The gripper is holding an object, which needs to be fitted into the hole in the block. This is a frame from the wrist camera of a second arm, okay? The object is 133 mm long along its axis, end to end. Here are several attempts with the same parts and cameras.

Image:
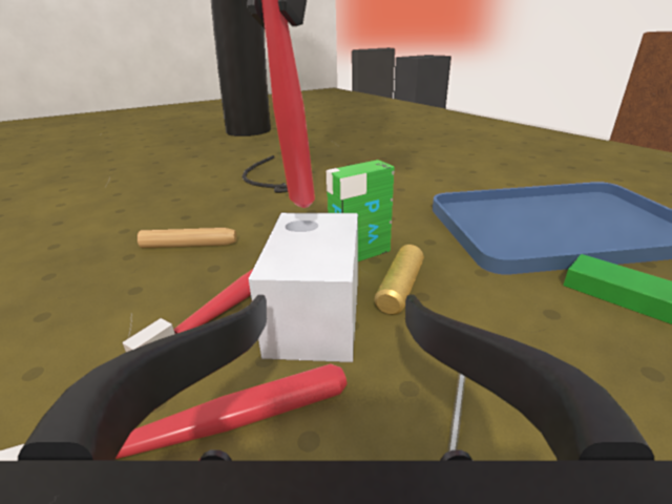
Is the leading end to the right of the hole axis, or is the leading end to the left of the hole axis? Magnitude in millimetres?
1.6 mm right
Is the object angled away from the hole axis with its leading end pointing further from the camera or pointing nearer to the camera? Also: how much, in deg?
14° further

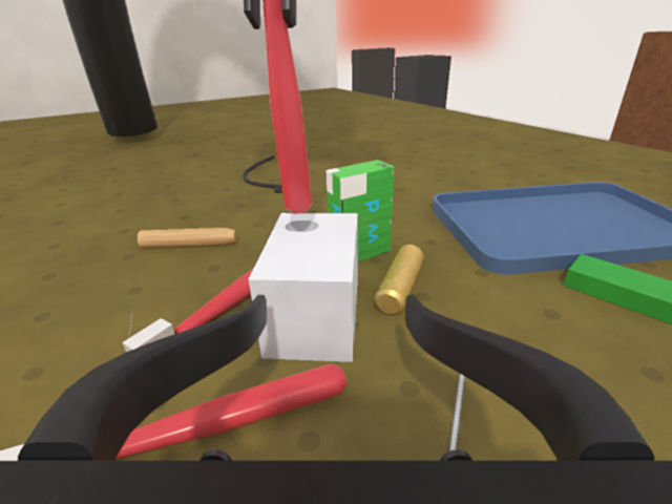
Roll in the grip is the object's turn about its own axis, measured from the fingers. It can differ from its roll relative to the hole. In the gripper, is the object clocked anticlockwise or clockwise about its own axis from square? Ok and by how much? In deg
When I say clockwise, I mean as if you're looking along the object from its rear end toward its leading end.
30° anticlockwise
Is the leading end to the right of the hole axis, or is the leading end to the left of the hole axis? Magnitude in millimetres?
0.7 mm left
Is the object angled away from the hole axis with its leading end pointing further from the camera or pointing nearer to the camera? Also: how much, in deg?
0°

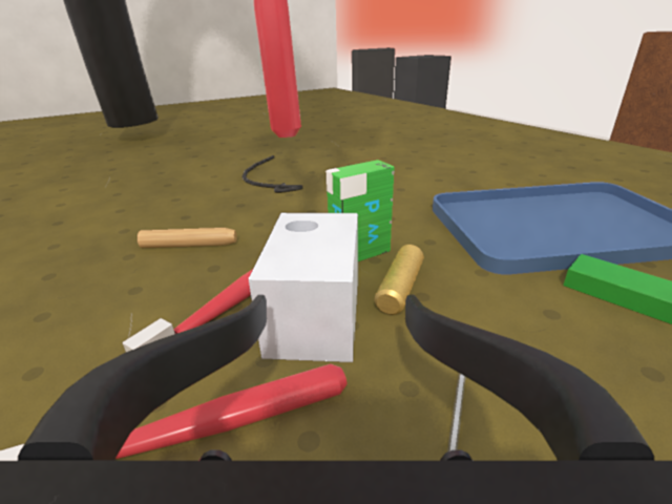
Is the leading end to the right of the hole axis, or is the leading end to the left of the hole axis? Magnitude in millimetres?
3.6 mm left
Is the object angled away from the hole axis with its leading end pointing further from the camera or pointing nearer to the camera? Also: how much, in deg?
2° nearer

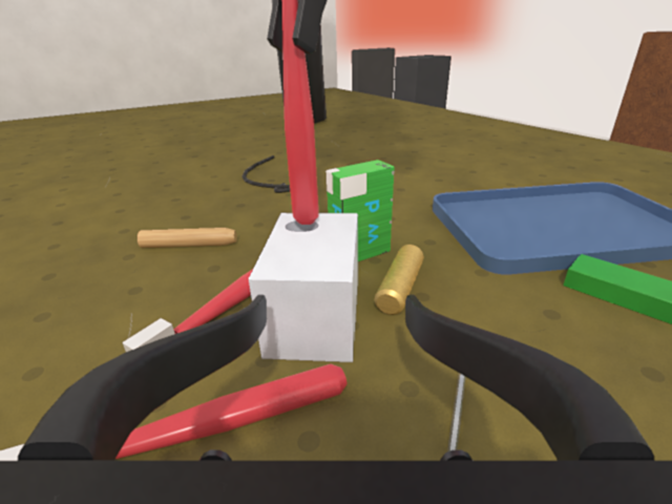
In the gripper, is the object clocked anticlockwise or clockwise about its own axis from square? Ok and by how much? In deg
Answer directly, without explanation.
29° anticlockwise
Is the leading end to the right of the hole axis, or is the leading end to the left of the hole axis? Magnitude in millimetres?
2.7 mm right
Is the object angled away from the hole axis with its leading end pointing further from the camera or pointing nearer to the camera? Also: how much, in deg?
0°

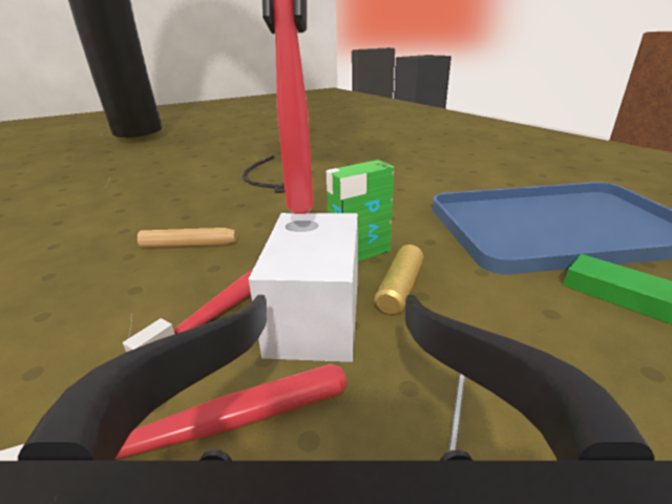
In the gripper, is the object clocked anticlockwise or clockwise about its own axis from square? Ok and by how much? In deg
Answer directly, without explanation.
0°
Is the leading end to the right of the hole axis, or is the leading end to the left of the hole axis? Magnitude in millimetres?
0.0 mm
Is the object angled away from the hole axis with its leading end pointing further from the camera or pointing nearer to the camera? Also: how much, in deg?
0°

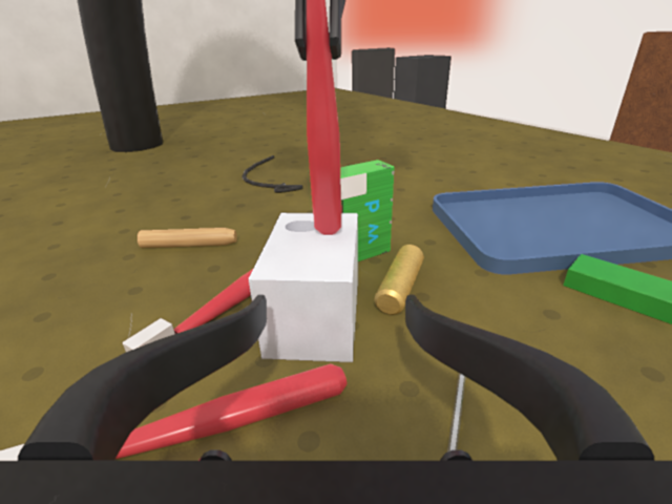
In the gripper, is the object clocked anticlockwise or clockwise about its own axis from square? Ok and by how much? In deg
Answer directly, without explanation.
0°
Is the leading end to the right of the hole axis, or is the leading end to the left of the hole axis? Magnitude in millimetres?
14.3 mm right
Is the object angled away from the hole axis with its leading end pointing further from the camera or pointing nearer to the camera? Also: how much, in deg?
9° further

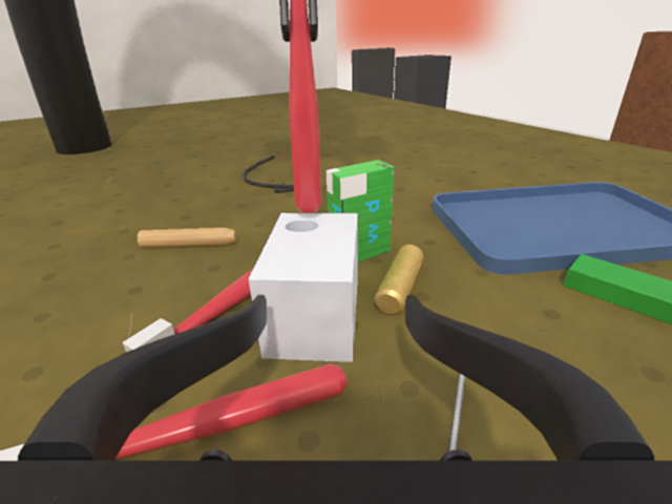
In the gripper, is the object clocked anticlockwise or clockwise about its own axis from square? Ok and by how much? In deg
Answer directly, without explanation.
0°
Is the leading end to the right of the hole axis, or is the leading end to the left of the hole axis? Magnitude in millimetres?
4.5 mm right
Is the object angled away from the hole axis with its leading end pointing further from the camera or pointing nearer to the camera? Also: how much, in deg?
3° nearer

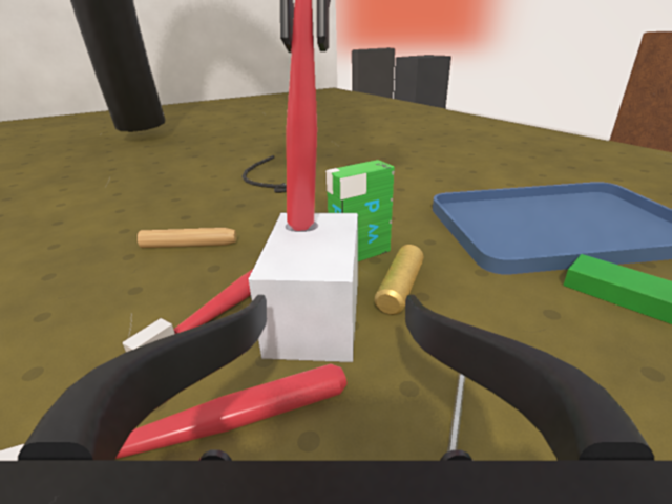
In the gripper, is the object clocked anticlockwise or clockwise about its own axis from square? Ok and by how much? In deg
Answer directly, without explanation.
22° anticlockwise
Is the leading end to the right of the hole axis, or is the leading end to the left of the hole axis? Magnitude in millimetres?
0.8 mm left
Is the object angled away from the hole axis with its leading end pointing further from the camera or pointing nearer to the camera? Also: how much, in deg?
2° further
